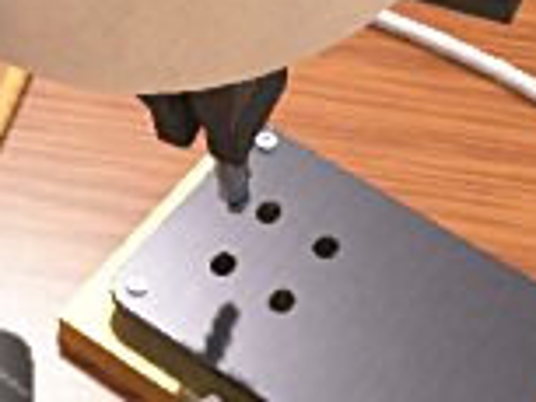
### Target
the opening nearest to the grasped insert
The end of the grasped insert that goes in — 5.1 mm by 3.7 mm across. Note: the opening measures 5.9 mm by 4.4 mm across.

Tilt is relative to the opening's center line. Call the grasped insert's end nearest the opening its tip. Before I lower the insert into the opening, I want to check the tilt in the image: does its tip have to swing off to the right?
No

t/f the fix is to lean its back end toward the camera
false

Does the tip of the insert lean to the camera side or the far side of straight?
It leans to the far side, by 10°.
